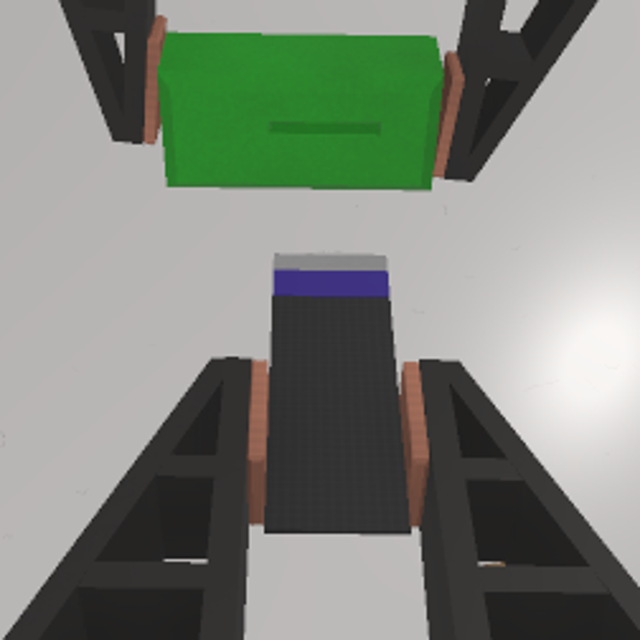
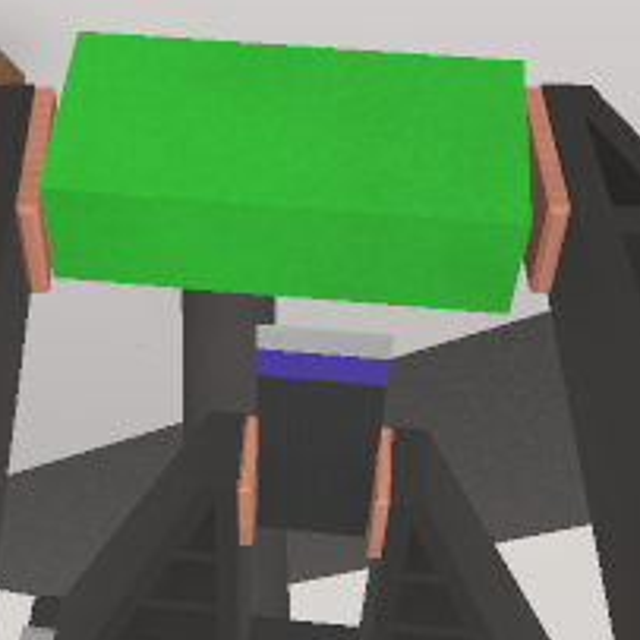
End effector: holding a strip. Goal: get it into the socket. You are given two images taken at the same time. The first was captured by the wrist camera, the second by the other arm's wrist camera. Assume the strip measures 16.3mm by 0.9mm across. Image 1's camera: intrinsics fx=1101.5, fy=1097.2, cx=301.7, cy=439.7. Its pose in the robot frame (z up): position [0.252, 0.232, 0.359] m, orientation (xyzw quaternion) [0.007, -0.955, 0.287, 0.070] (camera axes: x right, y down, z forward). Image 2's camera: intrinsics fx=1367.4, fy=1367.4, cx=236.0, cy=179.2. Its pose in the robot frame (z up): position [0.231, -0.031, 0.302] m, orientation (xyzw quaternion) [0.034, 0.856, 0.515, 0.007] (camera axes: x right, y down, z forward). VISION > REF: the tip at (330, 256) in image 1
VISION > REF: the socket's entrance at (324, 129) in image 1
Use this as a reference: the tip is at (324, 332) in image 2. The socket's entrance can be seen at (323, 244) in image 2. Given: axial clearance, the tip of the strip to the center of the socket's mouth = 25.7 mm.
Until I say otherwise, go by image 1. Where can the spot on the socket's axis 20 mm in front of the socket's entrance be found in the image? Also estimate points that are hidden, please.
(326, 197)

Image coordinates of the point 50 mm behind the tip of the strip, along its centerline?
(336, 512)

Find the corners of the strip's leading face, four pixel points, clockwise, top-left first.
(273, 253), (386, 255), (386, 260), (273, 258)

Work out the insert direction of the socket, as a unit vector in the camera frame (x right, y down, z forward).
[0.00, -0.70, 0.71]

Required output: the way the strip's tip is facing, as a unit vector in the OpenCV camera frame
[0.00, -0.70, 0.71]

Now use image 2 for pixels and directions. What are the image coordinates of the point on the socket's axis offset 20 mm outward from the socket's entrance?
(316, 351)

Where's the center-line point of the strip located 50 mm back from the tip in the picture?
(311, 521)

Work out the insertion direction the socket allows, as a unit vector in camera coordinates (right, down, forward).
[-0.01, -0.64, -0.77]

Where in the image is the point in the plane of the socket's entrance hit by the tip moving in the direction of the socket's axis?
(334, 196)

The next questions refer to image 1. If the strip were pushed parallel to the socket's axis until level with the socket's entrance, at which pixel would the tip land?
(327, 165)

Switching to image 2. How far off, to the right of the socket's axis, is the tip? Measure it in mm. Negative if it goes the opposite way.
0.8

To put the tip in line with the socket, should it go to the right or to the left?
Left

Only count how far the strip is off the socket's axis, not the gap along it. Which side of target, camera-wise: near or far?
Far.

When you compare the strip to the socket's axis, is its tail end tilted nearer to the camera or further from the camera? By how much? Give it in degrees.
0.0°

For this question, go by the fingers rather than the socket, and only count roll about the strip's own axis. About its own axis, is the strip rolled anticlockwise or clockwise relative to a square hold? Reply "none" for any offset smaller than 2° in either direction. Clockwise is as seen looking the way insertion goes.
none

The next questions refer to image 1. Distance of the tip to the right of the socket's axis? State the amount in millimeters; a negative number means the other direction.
0.4
